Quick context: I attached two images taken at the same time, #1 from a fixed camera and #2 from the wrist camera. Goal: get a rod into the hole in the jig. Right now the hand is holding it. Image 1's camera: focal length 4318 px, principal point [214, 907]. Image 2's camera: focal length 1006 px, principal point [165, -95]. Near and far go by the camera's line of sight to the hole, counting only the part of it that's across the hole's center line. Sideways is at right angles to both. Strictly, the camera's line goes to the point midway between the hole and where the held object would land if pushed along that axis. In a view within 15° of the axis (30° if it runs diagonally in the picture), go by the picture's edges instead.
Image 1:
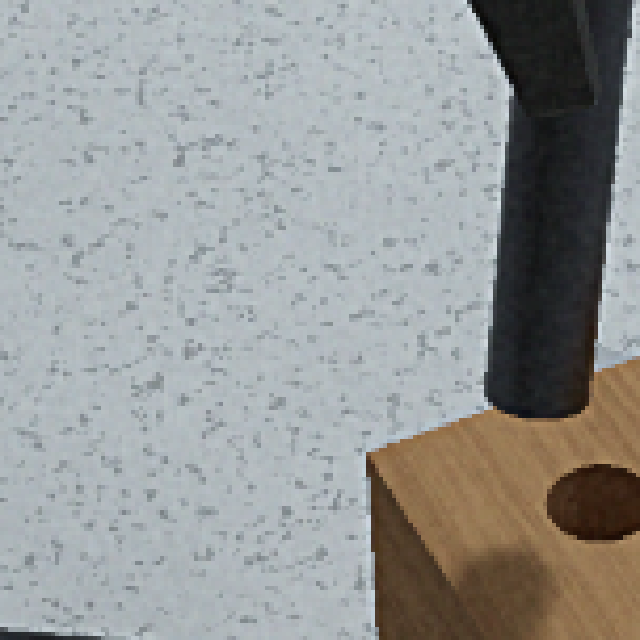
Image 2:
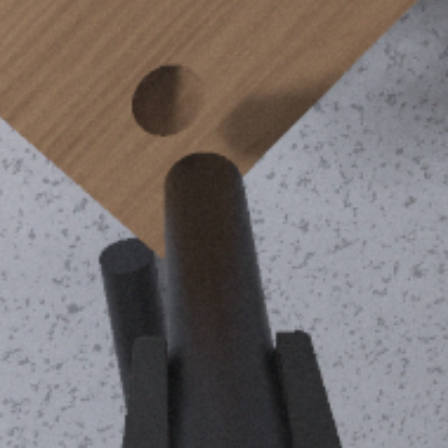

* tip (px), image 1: [537, 395]
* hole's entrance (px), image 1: [600, 503]
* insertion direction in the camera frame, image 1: [0.07, 0.62, 0.78]
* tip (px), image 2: [203, 188]
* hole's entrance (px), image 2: [168, 100]
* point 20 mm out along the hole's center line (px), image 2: [207, 149]
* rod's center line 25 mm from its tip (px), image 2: [212, 275]
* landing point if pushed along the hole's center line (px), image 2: [169, 141]
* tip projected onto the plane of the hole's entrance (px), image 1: [538, 492]

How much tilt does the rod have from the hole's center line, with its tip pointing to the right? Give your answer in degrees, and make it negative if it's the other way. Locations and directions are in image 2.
+14

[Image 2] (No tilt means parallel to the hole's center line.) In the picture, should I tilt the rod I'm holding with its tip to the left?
Yes

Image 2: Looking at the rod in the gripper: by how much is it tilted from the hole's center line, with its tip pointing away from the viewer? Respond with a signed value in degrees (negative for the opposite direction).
+11

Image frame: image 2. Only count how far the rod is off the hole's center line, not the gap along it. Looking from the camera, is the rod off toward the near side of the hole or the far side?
Far side

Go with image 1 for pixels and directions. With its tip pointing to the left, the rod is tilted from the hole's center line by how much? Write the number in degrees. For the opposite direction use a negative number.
+5

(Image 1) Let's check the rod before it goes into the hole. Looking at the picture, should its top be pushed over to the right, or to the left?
Left

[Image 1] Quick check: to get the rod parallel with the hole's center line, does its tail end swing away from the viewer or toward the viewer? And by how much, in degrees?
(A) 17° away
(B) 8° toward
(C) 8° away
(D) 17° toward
D
